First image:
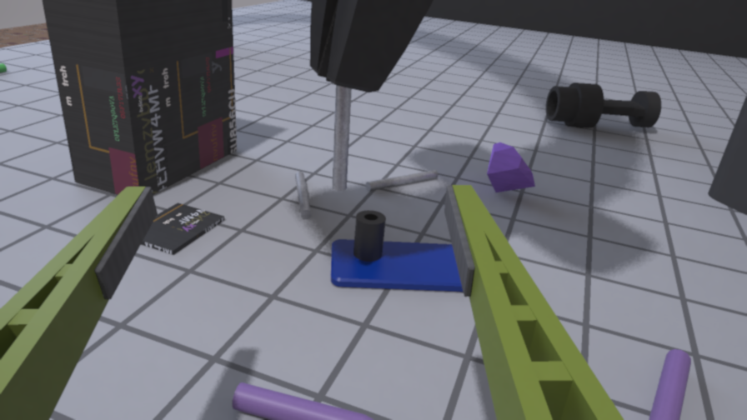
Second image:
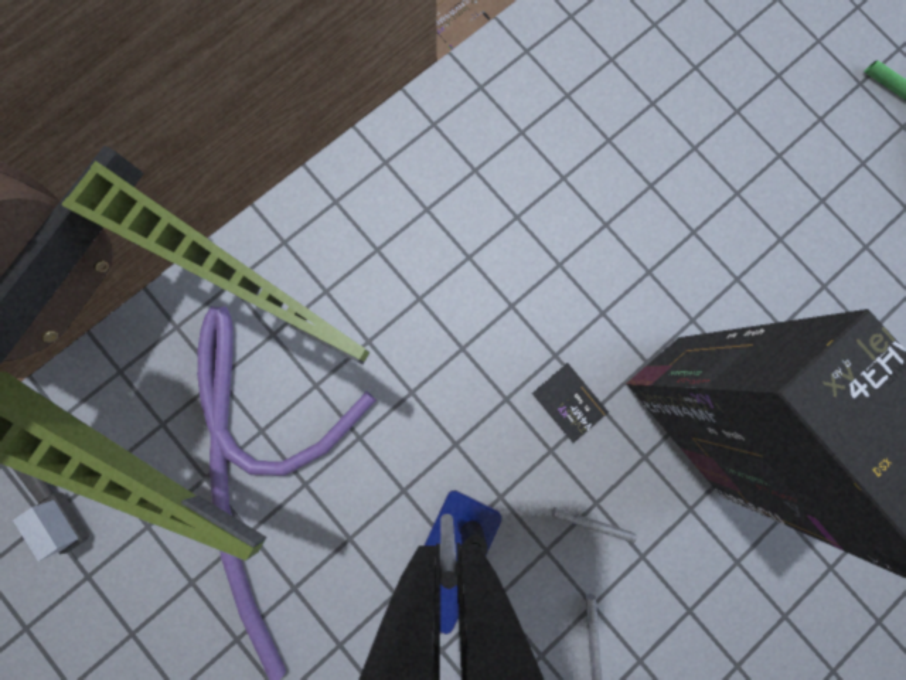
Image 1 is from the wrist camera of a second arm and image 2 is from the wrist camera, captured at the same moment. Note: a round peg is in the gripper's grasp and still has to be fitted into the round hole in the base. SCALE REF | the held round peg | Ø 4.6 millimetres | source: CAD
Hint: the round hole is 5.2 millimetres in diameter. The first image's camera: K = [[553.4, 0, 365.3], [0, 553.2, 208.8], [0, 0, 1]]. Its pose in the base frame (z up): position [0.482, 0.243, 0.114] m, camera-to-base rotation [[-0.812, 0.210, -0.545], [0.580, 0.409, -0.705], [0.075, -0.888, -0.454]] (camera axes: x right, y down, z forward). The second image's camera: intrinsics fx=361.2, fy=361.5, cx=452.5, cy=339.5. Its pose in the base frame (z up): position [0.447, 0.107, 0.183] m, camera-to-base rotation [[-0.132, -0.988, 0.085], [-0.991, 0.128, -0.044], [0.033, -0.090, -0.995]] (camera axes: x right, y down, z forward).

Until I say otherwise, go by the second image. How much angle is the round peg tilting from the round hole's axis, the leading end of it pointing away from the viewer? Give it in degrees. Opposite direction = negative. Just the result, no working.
+1
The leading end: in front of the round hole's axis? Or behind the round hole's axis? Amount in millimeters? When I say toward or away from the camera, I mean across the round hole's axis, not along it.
21 mm in front
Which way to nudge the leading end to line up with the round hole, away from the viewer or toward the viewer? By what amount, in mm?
21 mm away
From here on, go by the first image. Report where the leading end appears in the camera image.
[339, 187]
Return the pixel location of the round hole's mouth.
[371, 217]
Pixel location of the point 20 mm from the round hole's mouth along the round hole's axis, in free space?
[375, 166]
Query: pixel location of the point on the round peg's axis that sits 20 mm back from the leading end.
[342, 127]
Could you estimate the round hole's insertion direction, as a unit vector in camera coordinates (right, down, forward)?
[-0.07, 0.89, 0.45]
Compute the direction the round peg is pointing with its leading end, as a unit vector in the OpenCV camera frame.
[-0.06, 0.88, 0.46]
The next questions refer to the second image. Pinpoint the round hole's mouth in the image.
[475, 548]
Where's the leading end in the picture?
[446, 520]
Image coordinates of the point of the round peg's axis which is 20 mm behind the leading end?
[447, 544]
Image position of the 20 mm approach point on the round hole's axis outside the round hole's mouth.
[480, 574]
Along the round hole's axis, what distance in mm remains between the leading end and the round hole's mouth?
21 mm
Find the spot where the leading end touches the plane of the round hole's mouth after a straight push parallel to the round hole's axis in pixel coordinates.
[446, 501]
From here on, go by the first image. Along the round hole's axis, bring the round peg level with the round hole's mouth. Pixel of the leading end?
[336, 243]
